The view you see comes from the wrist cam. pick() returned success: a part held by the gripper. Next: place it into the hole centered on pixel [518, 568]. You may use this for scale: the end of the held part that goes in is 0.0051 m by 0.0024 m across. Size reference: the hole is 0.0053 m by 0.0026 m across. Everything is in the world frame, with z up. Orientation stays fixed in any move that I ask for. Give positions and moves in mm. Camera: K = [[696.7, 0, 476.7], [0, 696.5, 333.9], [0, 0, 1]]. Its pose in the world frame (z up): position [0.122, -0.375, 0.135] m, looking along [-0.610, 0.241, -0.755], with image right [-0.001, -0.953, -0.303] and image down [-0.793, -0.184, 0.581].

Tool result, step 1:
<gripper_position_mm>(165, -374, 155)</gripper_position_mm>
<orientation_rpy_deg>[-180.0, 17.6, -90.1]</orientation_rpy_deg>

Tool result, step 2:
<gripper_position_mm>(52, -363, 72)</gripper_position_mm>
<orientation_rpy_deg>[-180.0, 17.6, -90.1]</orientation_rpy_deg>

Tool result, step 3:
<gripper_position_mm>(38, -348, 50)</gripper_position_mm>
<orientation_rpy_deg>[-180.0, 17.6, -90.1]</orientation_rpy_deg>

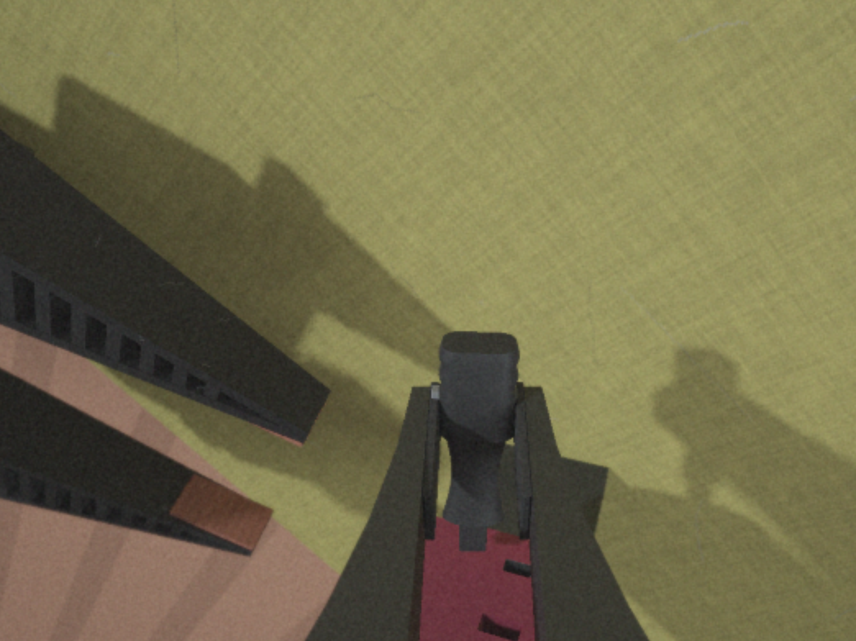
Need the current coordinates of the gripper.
(38, -348, 50)
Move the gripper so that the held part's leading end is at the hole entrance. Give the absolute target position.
(34, -357, 49)
